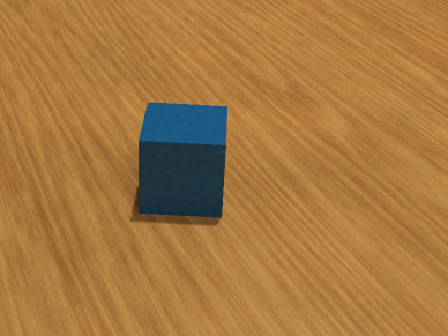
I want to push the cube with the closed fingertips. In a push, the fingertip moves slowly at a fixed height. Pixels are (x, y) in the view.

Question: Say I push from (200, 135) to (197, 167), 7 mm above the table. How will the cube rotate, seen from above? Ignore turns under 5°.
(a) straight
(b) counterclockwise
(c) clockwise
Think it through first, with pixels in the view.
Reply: In the view, it goes mostly down.
The center of mass is at (184, 158). Projected to the push's height, it's at (183, 178).
The push's line passes right of the center of mass.
Pushing down, right of the center of mass, turns it clockwise.
Answer: c
